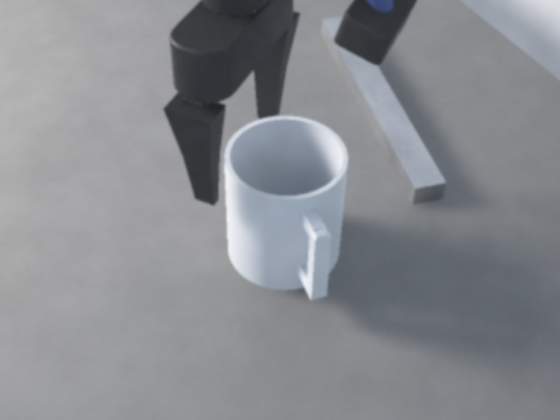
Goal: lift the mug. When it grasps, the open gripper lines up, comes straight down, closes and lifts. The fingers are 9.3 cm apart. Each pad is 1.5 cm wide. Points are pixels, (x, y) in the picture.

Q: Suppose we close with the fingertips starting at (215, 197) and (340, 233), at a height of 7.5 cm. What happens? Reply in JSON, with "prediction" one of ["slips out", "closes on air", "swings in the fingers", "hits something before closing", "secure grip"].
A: {"prediction": "secure grip"}
